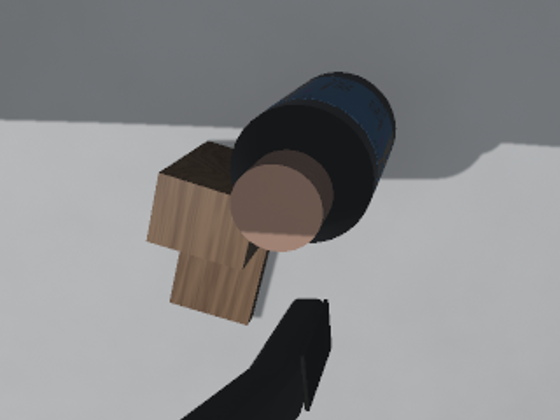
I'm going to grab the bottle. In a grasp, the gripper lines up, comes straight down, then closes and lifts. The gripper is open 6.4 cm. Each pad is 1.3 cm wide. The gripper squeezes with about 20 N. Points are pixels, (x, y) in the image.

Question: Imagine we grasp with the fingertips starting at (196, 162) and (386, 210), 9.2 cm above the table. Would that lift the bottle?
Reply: Yes
